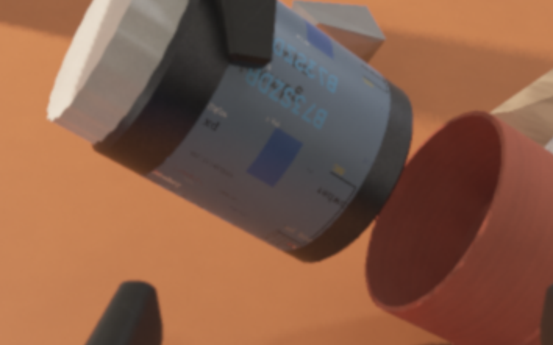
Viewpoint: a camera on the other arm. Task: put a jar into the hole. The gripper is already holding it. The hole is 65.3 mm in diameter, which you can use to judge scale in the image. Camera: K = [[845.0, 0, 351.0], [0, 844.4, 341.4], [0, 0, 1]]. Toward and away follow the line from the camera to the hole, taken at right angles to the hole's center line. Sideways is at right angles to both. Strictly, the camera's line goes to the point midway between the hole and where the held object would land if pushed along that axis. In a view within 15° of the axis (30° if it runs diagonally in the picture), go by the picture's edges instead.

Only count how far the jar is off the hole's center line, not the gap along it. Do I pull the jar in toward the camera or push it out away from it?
Pull it in toward the camera, 14 mm.
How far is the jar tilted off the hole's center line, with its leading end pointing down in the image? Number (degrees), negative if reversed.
3
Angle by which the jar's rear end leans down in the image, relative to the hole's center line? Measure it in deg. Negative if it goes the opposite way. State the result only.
-3
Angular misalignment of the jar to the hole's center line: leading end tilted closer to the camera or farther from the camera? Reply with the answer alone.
Farther
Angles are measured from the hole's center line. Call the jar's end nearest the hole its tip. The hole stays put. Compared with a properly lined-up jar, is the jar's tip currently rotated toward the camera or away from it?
The tip is rotated 4° away from the camera.
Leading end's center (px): [350, 177]
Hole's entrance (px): [428, 210]
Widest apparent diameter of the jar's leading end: 185 px
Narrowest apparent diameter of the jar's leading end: 81 px
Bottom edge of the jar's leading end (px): [303, 255]
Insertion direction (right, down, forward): [0.82, 0.36, 0.45]
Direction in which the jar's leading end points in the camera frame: [0.76, 0.38, 0.52]
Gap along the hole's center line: 23 mm
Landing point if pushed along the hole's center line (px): [407, 208]
